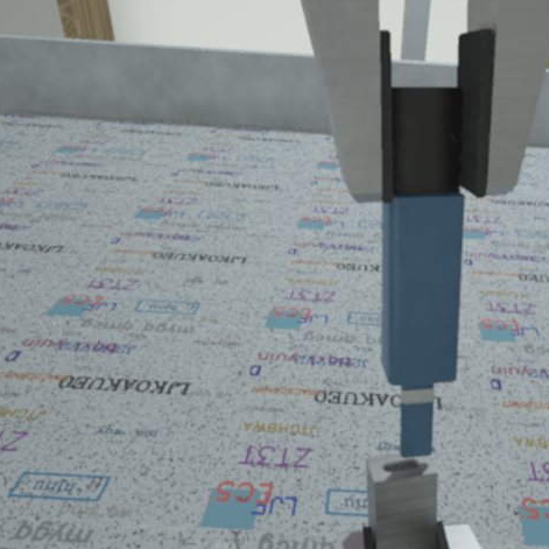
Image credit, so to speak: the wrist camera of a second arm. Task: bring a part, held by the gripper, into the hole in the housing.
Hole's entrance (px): (401, 465)
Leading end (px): (416, 454)
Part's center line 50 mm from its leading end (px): (422, 154)
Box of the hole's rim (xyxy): [383, 459, 418, 470]
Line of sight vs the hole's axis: 53 degrees
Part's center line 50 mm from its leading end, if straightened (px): (415, 155)
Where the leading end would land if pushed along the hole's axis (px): (416, 463)
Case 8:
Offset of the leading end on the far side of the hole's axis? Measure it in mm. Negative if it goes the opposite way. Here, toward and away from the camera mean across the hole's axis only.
0.6
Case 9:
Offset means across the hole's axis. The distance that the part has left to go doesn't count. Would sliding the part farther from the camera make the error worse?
Yes
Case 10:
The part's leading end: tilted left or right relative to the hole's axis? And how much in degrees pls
Left, 1 degree
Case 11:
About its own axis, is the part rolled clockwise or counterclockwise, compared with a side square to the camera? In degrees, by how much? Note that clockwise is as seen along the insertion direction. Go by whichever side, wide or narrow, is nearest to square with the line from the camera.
Counterclockwise, 13 degrees
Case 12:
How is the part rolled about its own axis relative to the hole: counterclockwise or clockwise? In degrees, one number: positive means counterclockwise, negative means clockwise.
-5
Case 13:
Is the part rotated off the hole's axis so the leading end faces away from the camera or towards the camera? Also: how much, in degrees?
Towards, 2 degrees
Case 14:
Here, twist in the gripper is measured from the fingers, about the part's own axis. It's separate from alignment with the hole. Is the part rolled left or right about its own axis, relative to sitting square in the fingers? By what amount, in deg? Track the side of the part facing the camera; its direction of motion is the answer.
0 degrees
